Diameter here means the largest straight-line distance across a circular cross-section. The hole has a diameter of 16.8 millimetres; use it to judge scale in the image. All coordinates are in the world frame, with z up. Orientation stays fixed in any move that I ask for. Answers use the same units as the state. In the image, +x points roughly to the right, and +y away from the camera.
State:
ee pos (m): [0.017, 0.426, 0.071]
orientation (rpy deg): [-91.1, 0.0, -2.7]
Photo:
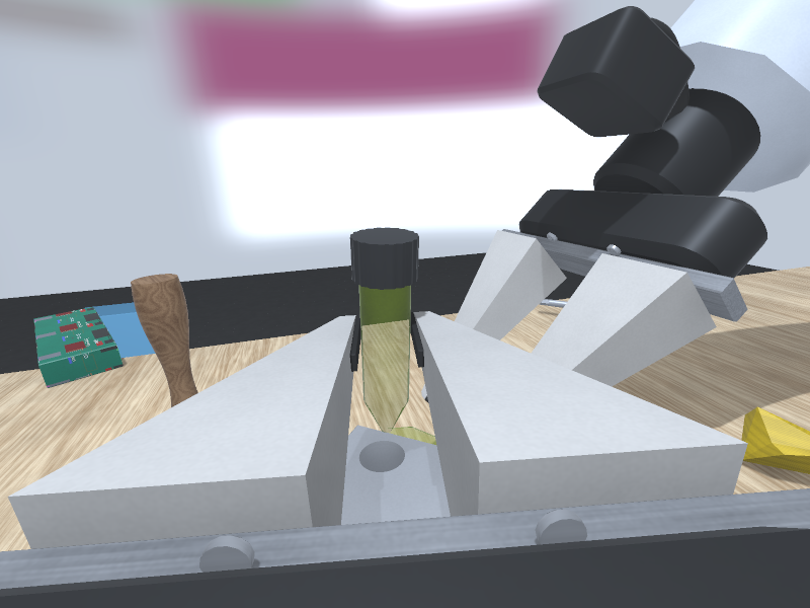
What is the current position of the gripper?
[0.017, 0.426, 0.071]

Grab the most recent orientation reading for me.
[-91.1, 0.0, -2.7]

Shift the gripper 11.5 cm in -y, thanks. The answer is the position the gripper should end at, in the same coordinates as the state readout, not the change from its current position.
[0.017, 0.311, 0.071]
